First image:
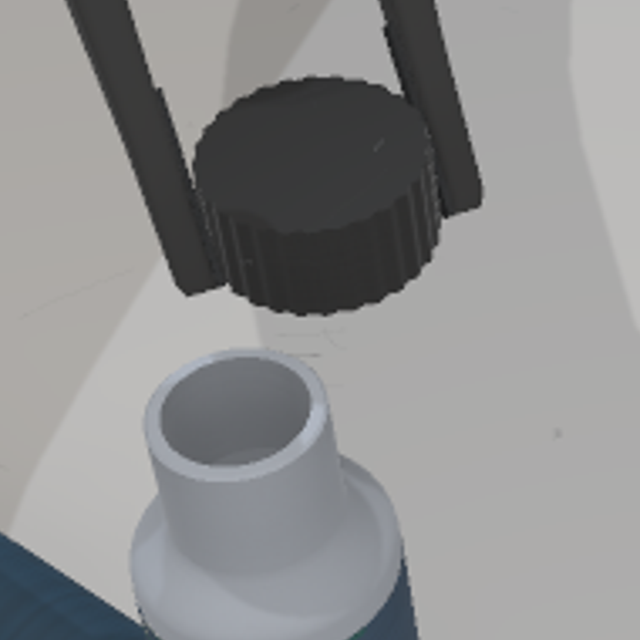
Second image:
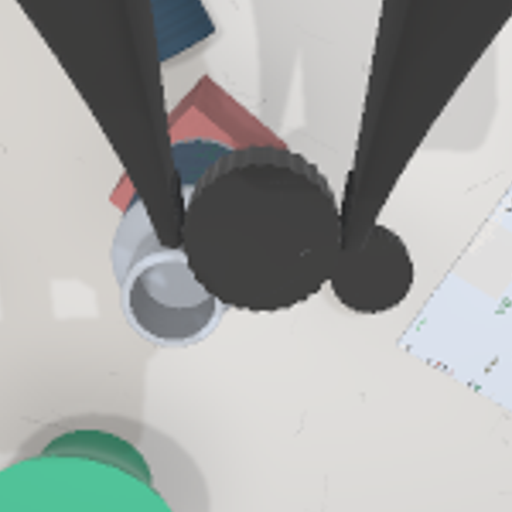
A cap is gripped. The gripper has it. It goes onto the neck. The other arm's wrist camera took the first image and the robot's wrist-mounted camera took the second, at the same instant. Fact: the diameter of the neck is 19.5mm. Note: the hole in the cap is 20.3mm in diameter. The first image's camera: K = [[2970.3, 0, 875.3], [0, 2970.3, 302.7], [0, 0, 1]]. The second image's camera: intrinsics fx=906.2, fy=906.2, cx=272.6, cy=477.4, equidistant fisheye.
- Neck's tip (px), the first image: (235, 411)
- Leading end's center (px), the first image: (325, 235)
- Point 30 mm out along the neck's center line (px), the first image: (190, 204)
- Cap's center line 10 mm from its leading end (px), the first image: (314, 168)
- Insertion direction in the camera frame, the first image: [0.00, 0.71, 0.71]
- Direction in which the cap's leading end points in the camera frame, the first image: [-0.01, 0.71, 0.70]
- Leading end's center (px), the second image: (262, 216)
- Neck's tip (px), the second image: (172, 301)
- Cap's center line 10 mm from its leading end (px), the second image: (262, 235)
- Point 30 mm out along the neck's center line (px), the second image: (154, 379)
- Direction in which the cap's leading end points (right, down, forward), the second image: [-0.01, -0.57, 0.82]
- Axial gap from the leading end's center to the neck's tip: 4 mm
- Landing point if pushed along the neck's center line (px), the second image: (262, 209)
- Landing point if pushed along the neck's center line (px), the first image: (329, 259)

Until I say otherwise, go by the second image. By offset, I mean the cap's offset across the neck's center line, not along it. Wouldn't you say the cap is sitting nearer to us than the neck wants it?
Yes

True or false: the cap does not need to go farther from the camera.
False

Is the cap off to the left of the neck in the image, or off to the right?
It's off to the right.

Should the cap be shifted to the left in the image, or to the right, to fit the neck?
It should be shifted to the left.

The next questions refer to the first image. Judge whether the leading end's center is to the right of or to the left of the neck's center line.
Right

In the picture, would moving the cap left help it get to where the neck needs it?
Yes

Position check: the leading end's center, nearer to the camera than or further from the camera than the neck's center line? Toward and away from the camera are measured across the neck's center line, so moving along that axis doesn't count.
Further

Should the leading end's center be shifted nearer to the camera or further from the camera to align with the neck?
Nearer
